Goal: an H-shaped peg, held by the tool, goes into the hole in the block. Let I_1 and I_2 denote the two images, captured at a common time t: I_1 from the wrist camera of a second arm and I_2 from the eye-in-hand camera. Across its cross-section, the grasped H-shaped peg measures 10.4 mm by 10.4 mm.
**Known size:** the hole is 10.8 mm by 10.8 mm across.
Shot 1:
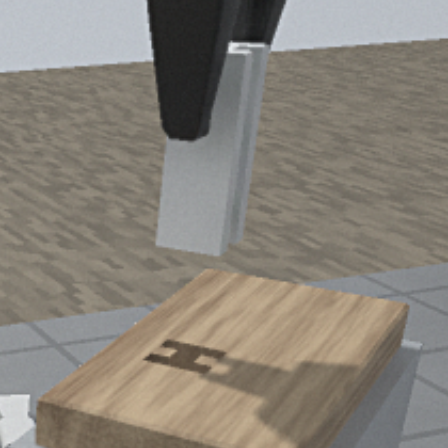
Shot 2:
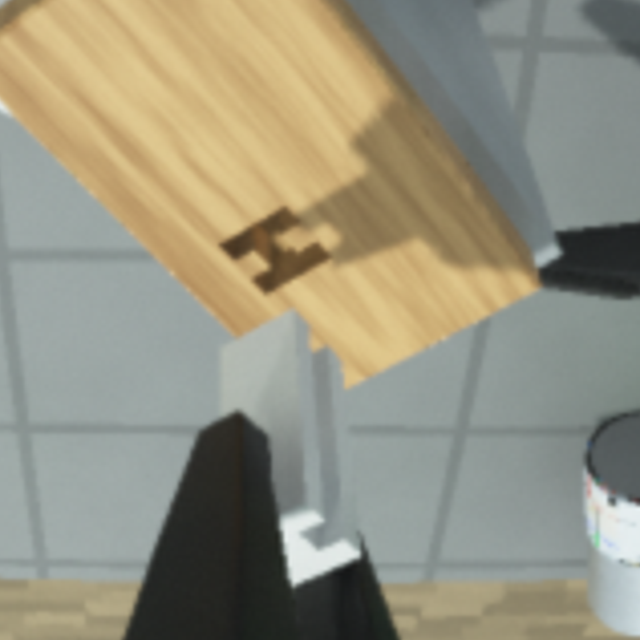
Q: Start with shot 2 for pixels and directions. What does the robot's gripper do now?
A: It's lined up and straight, so guide it straight in.
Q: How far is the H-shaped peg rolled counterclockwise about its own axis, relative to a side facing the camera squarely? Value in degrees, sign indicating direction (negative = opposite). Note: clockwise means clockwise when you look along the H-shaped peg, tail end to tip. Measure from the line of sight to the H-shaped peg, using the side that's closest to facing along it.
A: 32
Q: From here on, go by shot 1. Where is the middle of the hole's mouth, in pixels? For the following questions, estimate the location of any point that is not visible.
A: (185, 356)
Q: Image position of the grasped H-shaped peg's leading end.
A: (199, 242)
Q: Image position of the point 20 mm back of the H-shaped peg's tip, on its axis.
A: (214, 114)
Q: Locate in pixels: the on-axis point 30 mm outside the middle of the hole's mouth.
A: (206, 179)
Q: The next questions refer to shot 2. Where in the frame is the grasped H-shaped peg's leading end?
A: (281, 354)
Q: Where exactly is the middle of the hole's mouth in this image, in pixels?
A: (275, 251)
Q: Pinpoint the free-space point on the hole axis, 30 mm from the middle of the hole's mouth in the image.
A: (285, 415)
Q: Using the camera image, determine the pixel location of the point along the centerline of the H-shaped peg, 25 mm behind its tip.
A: (290, 515)
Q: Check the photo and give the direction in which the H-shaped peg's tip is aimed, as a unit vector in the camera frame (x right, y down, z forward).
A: [0.03, -0.68, 0.74]
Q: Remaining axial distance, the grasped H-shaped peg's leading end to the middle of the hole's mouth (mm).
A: 19.8 mm
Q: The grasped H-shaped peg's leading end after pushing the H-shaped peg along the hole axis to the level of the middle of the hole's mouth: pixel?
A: (275, 251)
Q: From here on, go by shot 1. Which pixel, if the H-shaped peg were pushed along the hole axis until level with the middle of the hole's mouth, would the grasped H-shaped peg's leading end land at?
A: (185, 356)
